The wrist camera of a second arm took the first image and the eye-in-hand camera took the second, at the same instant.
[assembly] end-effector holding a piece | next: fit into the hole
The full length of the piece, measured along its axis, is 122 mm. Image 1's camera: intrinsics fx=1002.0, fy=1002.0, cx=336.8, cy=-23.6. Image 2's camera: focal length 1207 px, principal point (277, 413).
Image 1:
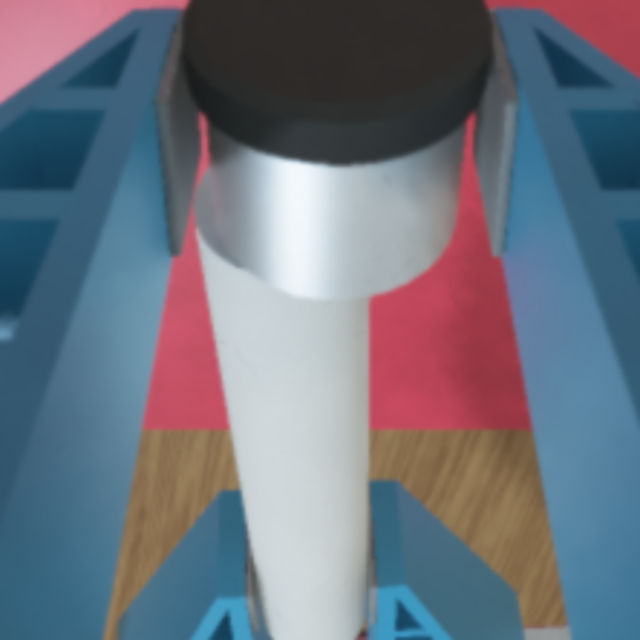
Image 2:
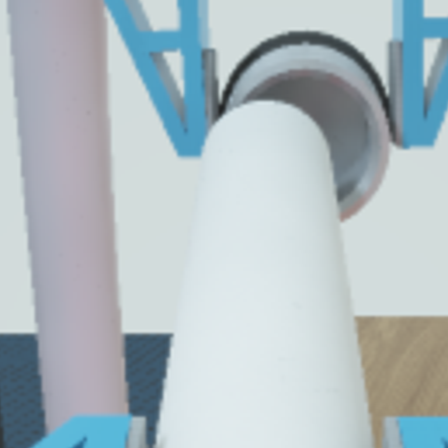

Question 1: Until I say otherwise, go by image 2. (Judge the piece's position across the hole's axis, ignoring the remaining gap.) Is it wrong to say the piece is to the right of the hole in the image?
Yes

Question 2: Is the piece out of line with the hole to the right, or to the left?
left

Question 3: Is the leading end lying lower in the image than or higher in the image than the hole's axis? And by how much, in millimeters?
Lower, 2.3 mm

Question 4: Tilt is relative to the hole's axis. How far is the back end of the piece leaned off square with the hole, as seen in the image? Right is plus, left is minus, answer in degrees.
2°

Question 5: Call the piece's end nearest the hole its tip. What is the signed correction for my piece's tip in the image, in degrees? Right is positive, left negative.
2°

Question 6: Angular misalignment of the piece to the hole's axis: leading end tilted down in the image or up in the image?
Up

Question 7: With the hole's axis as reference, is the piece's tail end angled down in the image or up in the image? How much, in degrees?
Down, 5°
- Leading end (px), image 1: (282, 198)
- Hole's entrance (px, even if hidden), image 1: (335, 198)
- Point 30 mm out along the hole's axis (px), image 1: (334, 364)
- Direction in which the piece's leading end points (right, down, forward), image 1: [-0.02, -0.77, -0.64]
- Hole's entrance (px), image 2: (304, 147)
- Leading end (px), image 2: (265, 165)
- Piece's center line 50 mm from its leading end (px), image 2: (265, 293)
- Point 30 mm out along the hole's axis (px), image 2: (304, 192)
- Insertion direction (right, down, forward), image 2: [0.02, -0.40, 0.92]
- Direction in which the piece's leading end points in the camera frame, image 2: [-0.01, -0.48, 0.87]
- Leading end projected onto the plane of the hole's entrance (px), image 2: (266, 162)
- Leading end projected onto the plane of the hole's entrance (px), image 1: (281, 184)

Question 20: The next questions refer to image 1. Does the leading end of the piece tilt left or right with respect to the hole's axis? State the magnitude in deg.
Left, 1°

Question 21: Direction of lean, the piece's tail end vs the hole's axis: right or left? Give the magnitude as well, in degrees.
Right, 1°
